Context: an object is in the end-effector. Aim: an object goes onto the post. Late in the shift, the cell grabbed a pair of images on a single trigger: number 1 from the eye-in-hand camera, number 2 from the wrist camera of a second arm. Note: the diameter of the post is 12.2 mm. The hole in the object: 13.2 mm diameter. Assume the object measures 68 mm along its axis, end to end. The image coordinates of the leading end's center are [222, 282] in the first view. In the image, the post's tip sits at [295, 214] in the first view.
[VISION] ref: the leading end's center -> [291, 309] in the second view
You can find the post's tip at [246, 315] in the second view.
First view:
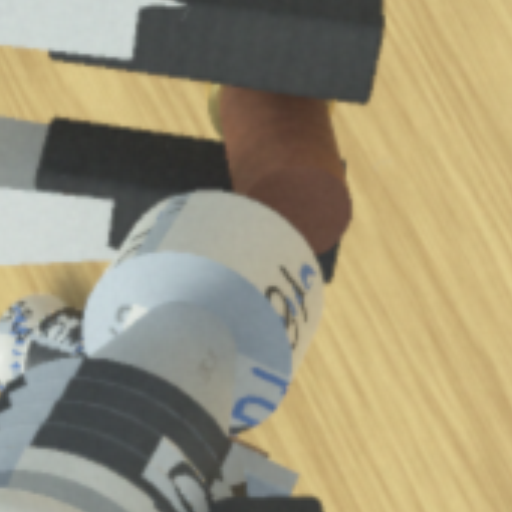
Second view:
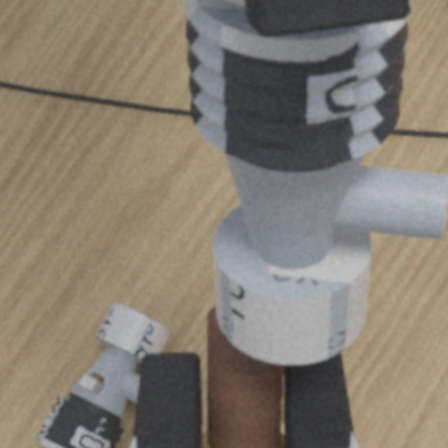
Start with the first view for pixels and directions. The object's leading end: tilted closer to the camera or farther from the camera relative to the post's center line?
farther
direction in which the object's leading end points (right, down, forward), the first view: [0.36, -0.52, 0.77]
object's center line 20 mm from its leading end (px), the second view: [292, 207]

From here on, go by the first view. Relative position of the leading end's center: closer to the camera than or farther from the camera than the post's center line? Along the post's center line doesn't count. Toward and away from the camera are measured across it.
farther

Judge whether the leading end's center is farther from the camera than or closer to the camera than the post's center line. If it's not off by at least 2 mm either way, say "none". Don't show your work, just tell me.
farther
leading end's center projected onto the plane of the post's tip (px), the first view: [219, 259]
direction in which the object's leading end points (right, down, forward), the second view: [0.01, 0.72, 0.69]
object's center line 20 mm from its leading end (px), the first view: [166, 381]

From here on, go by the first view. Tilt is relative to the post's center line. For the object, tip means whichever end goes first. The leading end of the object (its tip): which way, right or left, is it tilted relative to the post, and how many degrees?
Right, 20°

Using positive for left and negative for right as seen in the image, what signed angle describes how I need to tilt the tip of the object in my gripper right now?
20°
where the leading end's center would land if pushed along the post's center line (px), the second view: [290, 335]
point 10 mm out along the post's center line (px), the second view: [247, 256]
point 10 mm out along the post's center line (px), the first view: [307, 268]

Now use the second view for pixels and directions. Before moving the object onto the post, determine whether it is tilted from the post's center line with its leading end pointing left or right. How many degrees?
1° right
